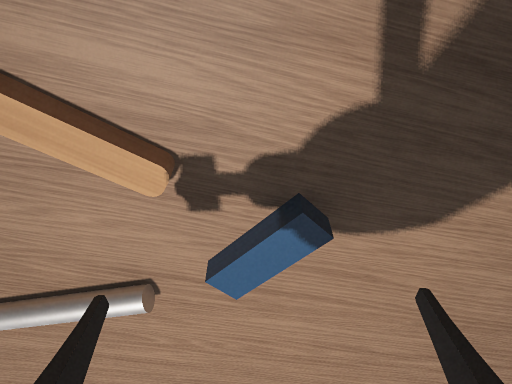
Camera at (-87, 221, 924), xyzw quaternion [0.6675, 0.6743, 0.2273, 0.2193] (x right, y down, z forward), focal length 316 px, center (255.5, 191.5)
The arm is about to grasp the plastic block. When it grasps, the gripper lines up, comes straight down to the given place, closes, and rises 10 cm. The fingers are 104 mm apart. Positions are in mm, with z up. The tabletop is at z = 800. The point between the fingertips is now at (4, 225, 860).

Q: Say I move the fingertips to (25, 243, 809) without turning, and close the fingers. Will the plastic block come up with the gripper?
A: Yes.

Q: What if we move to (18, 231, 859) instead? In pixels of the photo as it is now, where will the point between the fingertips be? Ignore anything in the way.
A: (278, 316)

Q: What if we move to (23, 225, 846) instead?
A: (259, 293)

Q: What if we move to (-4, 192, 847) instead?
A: (167, 251)

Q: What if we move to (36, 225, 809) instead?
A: (257, 249)

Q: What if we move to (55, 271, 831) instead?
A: (348, 306)

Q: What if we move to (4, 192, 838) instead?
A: (176, 246)
